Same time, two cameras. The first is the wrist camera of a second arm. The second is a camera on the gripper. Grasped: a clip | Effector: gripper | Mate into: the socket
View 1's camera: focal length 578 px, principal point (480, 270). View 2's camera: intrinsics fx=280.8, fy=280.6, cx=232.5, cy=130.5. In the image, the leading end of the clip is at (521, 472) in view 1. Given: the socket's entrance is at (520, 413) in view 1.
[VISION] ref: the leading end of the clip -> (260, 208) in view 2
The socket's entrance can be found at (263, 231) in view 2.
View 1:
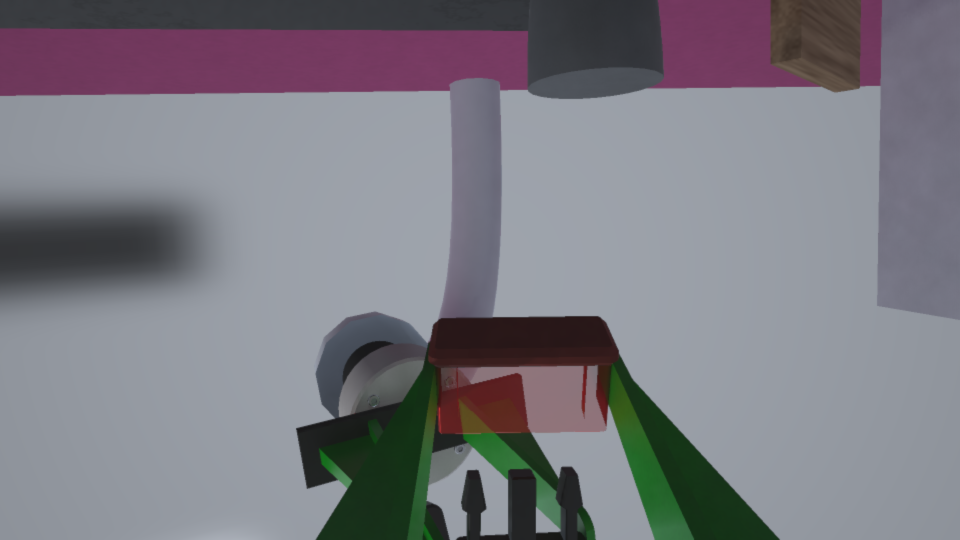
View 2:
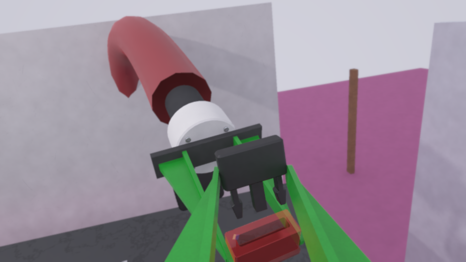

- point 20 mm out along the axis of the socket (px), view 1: (519, 475)
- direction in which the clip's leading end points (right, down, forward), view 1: [0.00, -1.00, -0.03]
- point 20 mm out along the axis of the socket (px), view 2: (264, 209)
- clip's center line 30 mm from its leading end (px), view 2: (251, 159)
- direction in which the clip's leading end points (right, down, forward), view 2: [0.18, 0.93, 0.31]
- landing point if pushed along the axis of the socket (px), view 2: (259, 224)
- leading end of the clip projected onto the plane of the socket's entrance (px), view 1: (522, 425)
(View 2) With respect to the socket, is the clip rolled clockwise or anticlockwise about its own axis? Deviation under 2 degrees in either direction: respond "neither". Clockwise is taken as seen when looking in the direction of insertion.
clockwise
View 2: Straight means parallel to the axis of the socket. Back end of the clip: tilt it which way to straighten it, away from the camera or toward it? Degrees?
Toward the camera, 17°
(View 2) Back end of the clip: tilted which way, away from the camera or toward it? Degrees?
Away from the camera, 17°
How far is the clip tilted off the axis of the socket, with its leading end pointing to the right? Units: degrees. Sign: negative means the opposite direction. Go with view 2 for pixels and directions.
10
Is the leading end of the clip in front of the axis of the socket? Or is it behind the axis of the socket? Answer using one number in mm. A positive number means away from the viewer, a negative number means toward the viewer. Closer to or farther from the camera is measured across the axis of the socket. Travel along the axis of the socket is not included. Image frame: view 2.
4.4
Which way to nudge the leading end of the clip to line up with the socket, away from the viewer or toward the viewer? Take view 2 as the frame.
toward
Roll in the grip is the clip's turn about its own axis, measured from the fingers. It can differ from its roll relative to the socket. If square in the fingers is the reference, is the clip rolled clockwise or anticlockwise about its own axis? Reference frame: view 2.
anticlockwise
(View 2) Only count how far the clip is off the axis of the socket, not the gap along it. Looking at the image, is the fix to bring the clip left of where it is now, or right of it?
The fix is to bring it right.
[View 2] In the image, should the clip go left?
No
